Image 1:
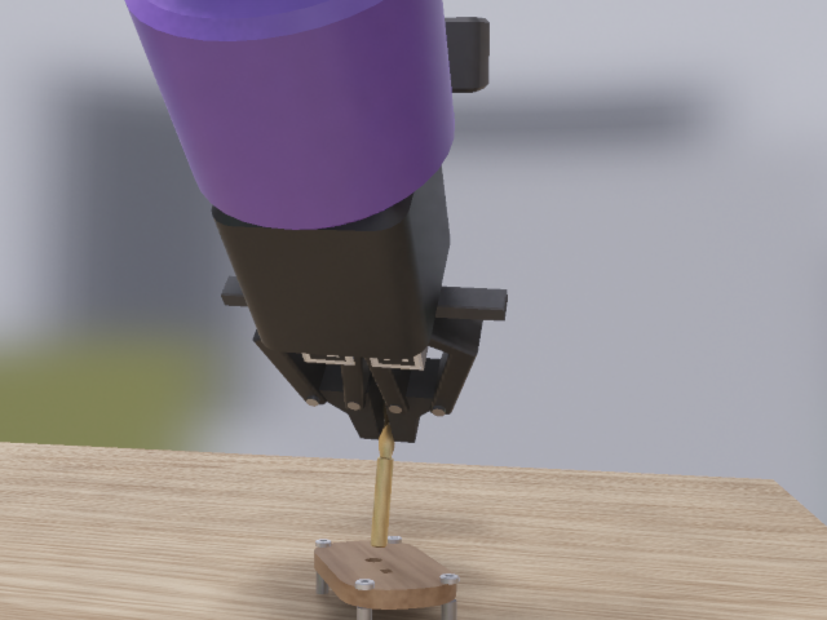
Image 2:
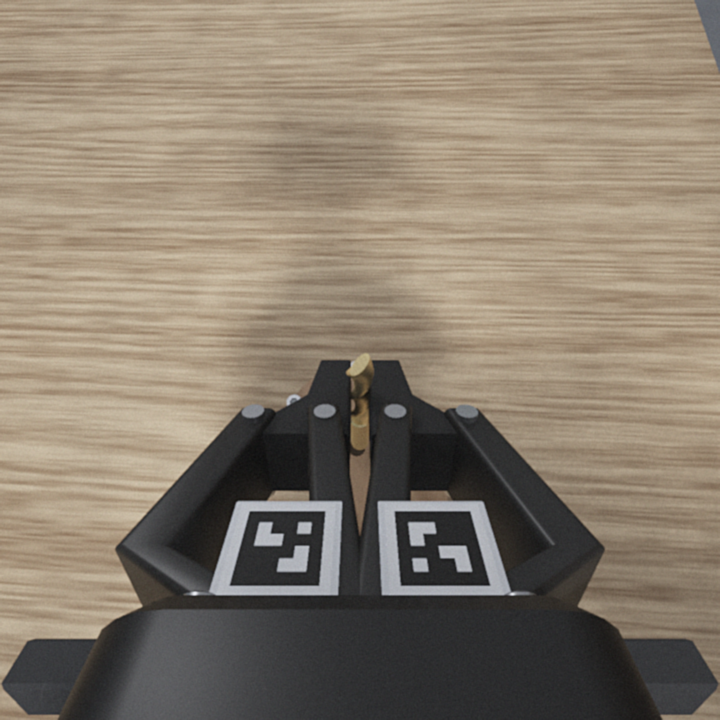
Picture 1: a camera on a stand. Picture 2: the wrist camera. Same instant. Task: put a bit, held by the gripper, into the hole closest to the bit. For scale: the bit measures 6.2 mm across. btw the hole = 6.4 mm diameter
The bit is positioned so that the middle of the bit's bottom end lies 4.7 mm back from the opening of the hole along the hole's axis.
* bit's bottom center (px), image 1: (378, 546)
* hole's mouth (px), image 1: (373, 560)
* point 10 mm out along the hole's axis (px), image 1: (374, 532)
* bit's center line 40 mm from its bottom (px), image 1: (387, 435)
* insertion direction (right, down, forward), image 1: [-0.02, 1.00, -0.06]
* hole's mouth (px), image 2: (356, 447)
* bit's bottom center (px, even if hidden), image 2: (359, 442)
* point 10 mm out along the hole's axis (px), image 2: (355, 443)
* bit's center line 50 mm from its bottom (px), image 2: (359, 397)
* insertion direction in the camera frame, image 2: [0.05, 0.35, 0.93]
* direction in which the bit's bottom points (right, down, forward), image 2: [0.00, 0.41, 0.91]
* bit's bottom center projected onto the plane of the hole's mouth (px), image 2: (360, 444)
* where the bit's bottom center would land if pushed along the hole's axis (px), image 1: (378, 559)
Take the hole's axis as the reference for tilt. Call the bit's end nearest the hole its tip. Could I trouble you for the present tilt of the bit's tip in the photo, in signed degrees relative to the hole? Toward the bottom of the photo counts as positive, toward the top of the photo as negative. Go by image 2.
+4°
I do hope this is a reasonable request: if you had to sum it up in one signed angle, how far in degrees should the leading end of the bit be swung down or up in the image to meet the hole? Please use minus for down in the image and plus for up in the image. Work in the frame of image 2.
+4°
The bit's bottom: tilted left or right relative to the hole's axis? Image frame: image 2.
left
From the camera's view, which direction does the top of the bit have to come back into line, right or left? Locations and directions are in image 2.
Left
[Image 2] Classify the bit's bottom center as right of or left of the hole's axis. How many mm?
right, 1.4 mm
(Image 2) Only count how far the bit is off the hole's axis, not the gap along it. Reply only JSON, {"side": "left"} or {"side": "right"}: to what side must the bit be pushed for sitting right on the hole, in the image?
{"side": "left"}
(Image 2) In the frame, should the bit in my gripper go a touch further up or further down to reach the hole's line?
down
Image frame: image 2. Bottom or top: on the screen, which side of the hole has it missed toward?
top
